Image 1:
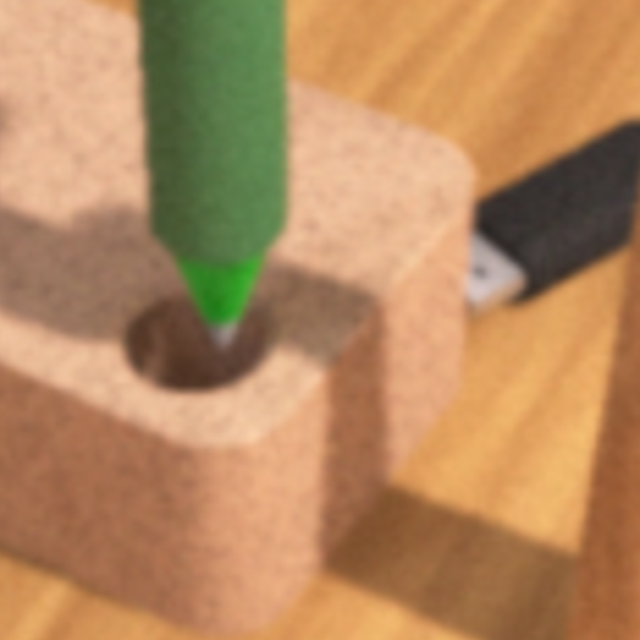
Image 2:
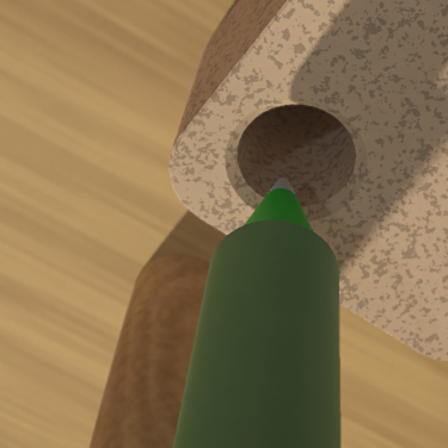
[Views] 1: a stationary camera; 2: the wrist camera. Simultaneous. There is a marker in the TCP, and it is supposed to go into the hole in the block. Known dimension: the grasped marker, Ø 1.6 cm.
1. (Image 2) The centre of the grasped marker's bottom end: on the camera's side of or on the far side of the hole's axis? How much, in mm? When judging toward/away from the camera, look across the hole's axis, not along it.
Far side, 3.4 mm
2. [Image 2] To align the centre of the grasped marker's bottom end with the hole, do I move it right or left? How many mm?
Right, 1.7 mm
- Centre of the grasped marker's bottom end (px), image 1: [222, 341]
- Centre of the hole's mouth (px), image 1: [193, 333]
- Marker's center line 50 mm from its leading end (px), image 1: [211, 15]
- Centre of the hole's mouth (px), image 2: [296, 162]
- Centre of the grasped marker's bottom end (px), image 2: [282, 182]
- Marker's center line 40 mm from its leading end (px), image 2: [262, 395]
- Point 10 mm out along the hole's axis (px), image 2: [293, 202]
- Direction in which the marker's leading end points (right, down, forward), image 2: [0.01, -0.38, 0.93]
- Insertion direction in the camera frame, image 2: [0.01, -0.38, 0.93]
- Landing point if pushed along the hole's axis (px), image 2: [282, 181]
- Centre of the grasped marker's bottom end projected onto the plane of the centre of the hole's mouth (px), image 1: [222, 342]
